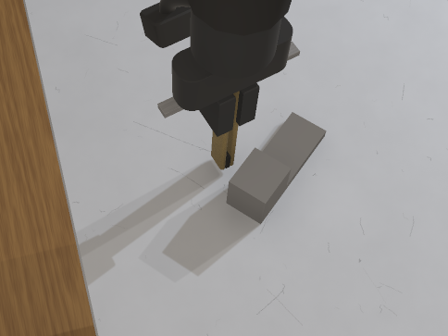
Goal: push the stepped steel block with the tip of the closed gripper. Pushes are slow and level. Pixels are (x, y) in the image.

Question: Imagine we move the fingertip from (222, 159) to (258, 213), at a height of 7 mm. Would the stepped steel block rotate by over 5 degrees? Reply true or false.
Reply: true

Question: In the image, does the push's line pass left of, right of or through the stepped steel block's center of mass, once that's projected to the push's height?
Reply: Left of it

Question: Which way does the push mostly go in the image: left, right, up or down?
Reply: down
